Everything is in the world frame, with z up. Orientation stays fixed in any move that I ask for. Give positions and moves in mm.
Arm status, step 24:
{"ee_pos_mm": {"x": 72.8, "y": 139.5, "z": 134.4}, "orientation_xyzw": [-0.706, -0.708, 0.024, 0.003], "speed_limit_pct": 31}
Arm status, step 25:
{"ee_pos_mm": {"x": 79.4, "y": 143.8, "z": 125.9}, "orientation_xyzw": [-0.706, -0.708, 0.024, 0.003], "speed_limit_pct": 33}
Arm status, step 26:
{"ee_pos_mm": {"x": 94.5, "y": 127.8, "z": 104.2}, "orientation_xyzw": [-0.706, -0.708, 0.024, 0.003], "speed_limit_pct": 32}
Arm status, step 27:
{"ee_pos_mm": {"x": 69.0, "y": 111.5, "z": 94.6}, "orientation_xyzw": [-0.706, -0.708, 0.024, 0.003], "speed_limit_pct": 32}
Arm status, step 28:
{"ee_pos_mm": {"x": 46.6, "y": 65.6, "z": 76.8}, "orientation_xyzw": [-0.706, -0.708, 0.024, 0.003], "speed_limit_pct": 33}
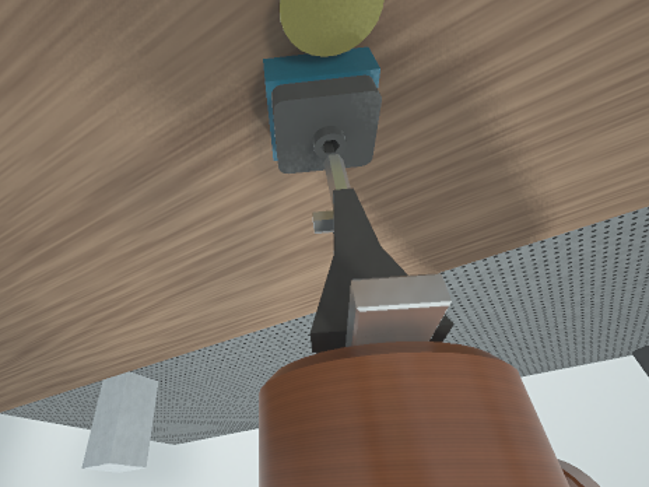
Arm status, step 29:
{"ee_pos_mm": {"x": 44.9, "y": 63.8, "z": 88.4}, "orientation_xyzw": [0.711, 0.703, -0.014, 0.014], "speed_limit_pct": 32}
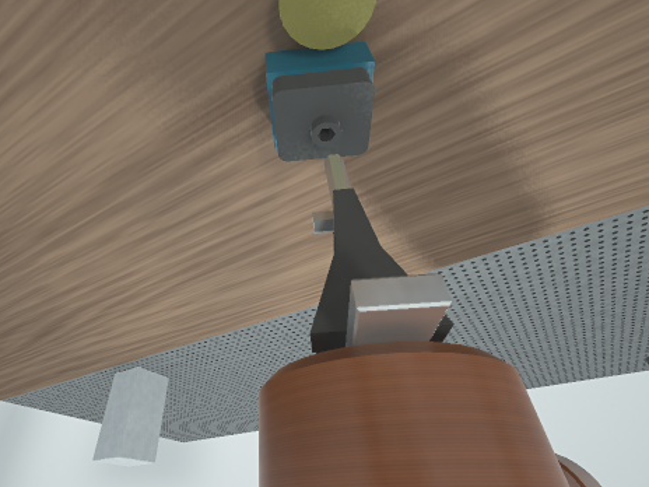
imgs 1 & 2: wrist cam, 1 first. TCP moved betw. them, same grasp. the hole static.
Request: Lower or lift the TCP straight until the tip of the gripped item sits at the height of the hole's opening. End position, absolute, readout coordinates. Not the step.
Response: {"x": 44.9, "y": 63.8, "z": 66.0}
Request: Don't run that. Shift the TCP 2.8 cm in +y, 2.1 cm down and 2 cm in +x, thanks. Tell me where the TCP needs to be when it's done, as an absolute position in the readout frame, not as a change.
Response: {"x": 64.9, "y": 91.8, "z": 67.4}
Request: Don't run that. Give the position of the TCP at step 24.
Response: {"x": 72.8, "y": 139.5, "z": 134.4}
